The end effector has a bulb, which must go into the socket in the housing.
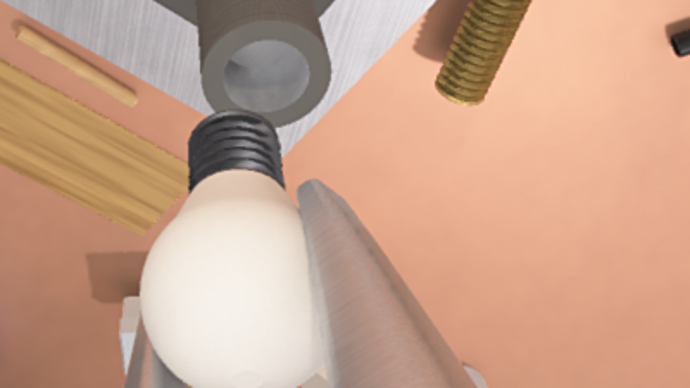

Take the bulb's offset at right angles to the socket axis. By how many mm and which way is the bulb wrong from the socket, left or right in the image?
8 mm left
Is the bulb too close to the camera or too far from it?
Too close
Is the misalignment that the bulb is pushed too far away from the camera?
No
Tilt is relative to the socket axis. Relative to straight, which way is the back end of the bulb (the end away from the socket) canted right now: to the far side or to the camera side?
Far side
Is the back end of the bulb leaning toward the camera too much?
No
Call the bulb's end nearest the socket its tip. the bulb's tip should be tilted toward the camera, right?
no
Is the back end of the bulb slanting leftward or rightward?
It slants leftward.
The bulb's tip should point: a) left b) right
a
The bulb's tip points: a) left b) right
b
